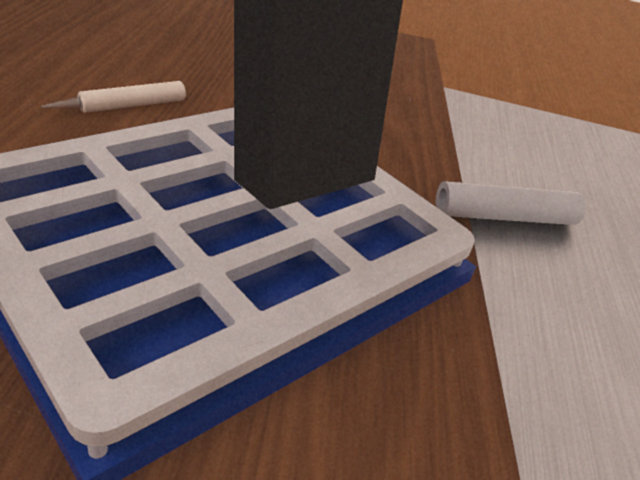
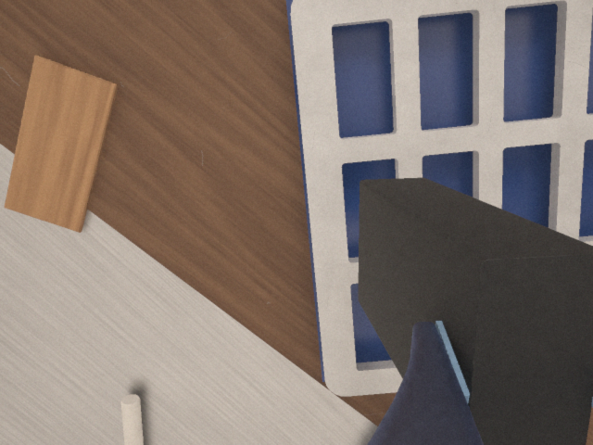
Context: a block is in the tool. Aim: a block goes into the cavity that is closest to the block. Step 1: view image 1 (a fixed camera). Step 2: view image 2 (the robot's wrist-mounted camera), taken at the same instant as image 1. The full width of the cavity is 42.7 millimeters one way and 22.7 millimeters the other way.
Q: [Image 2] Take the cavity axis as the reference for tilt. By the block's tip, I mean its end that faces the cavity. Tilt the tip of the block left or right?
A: Right
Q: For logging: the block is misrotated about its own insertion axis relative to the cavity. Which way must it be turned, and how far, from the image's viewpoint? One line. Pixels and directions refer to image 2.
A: counterclockwise 4.5 degrees
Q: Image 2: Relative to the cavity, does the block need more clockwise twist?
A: No.
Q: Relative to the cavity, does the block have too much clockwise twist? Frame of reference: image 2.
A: Yes.
